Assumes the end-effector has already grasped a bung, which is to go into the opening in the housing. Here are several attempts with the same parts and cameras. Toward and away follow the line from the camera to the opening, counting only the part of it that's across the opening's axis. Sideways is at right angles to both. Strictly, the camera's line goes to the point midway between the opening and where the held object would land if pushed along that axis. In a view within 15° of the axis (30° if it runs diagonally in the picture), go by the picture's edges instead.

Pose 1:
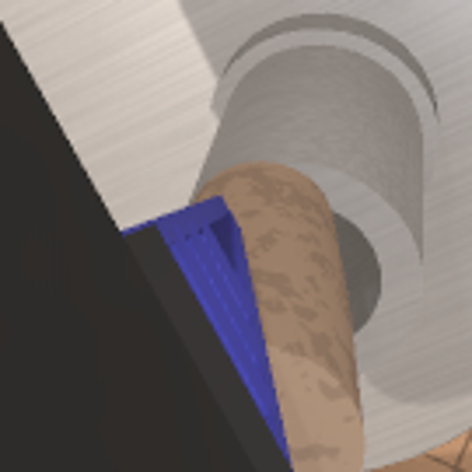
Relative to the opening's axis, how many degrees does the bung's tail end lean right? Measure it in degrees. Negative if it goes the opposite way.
6
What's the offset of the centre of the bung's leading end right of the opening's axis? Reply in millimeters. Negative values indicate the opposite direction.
-4
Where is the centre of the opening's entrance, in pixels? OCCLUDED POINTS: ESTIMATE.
x=296, y=276

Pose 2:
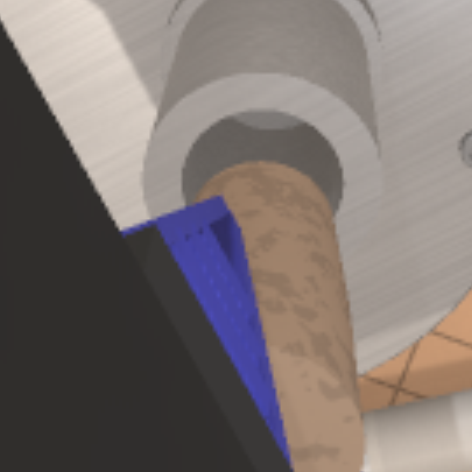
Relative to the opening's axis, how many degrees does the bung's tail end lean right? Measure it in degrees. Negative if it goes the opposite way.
0
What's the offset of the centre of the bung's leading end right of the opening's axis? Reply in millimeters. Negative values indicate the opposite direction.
0
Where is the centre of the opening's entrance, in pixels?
x=262, y=183

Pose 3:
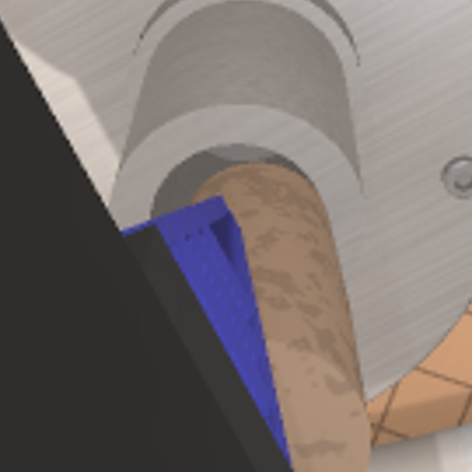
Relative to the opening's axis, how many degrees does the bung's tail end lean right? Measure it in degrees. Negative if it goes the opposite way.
0
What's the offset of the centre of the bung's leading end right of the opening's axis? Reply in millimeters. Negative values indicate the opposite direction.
2
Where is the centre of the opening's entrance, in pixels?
x=237, y=223

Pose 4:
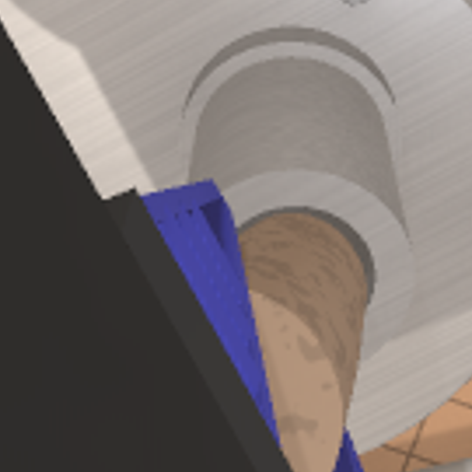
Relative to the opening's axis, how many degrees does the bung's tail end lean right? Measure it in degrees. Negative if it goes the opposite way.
-12
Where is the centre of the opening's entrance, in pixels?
x=294, y=279

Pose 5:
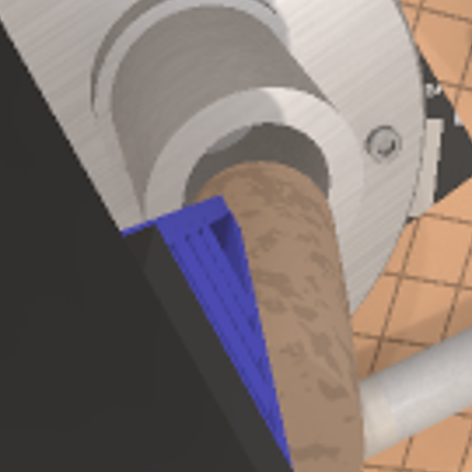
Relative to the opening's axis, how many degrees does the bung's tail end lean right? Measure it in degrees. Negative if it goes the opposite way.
-18
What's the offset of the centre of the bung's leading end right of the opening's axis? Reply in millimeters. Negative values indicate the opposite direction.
-1
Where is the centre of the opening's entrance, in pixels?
x=257, y=194

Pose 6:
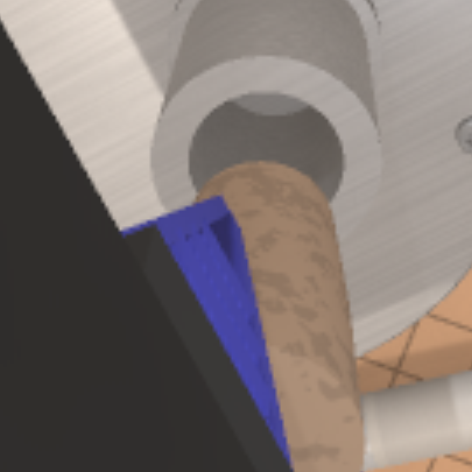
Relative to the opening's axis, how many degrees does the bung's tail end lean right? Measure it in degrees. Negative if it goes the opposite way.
0
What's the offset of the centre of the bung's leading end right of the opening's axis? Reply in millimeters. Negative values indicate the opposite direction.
0
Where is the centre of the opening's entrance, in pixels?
x=266, y=163
